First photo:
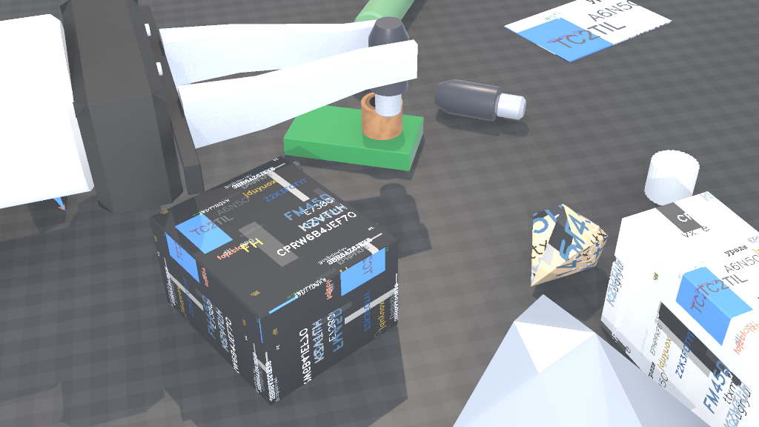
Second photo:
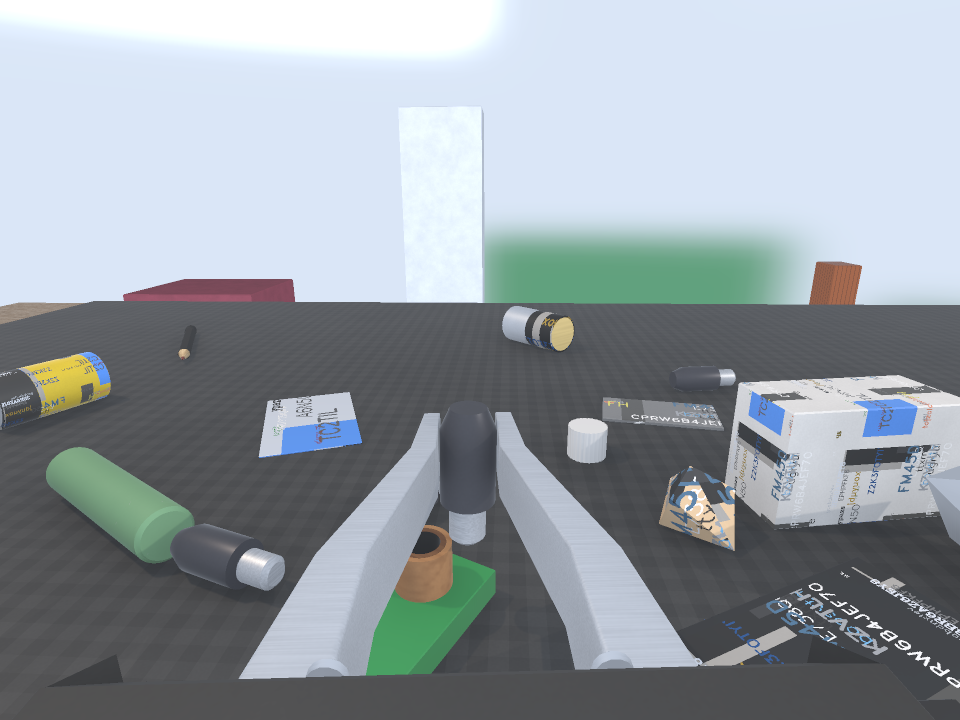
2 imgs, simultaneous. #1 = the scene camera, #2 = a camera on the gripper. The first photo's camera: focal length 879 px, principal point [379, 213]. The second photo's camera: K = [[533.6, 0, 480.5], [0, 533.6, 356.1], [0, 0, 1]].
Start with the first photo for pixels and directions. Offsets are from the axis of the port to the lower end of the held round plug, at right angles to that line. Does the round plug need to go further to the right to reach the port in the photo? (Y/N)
N
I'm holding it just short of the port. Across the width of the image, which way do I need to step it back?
To the left.
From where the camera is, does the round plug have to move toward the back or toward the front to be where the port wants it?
back
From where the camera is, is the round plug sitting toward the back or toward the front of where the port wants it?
front
